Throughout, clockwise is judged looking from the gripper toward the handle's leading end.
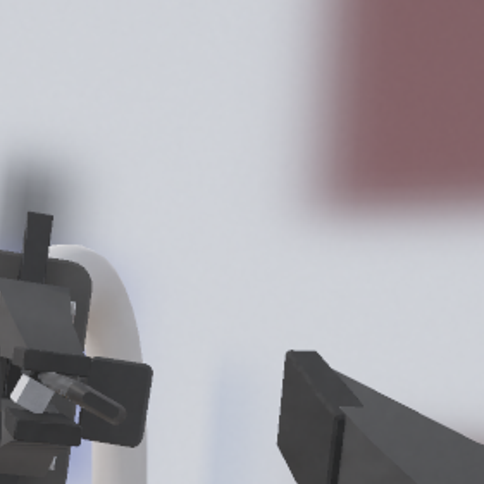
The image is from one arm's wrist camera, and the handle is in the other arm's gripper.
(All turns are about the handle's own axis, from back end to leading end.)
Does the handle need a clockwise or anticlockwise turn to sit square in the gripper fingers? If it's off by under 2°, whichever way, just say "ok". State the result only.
clockwise
